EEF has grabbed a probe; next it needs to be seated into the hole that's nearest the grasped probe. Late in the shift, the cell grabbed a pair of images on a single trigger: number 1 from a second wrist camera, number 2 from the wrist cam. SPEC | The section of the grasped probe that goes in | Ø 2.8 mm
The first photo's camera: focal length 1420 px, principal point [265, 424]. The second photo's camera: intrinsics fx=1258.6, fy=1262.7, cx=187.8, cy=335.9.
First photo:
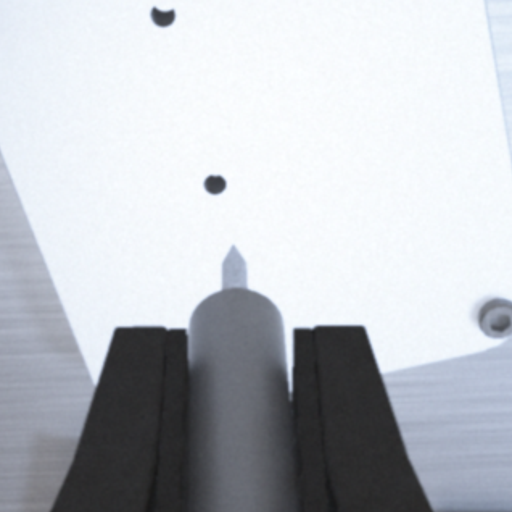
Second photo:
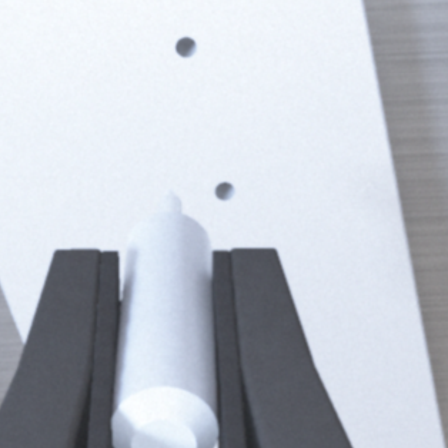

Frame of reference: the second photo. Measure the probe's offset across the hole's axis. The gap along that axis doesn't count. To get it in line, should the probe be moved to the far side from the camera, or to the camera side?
To the camera side, 7.6 mm.
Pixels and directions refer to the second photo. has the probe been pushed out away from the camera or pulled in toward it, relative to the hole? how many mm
pushed out away from the camera, 7.6 mm
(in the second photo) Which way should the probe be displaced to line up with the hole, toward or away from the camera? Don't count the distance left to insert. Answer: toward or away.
toward
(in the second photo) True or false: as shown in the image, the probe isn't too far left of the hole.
False
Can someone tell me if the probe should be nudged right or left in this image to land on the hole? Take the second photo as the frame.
It should be nudged right.
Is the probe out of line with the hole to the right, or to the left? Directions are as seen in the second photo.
left
